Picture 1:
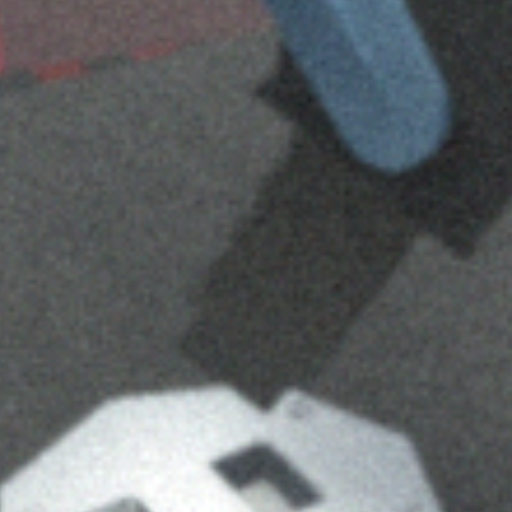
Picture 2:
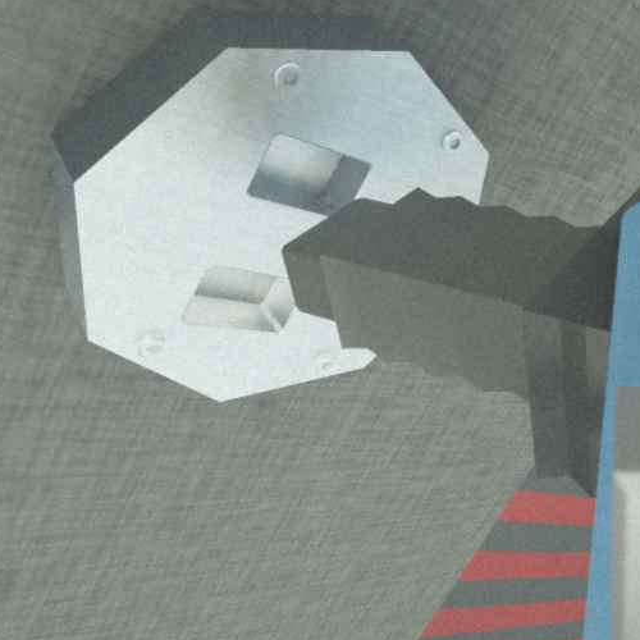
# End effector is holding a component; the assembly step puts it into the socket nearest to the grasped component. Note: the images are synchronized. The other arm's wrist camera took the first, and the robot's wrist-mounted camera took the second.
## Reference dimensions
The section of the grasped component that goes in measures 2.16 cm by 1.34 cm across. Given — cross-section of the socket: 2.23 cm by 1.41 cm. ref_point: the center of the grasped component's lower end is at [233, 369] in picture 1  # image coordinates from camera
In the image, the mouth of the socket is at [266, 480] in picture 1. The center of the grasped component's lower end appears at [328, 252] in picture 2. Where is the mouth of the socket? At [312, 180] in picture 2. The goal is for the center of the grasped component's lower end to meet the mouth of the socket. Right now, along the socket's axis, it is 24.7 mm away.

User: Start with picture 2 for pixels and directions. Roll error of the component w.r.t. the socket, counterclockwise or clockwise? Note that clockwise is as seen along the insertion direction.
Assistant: counterclockwise

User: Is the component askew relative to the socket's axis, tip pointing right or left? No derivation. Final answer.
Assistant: left

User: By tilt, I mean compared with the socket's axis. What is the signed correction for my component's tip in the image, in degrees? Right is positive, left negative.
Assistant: 29.6°

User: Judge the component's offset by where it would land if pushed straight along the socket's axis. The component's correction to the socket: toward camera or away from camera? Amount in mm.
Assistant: Away from camera, 4.1 mm.

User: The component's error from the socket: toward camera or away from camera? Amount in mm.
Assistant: Toward camera, 4.1 mm.
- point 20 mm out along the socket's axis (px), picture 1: [265, 401]
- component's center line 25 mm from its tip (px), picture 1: [300, 274]
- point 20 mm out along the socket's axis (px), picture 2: [355, 232]
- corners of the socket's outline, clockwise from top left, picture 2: [277, 133], [373, 166], [343, 221], [245, 196]
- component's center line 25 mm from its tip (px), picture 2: [444, 281]
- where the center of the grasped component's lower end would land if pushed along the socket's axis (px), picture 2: [276, 183]
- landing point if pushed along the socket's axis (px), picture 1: [236, 467]

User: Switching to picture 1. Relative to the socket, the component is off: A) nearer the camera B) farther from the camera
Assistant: B

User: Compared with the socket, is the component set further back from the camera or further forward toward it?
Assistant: Further back
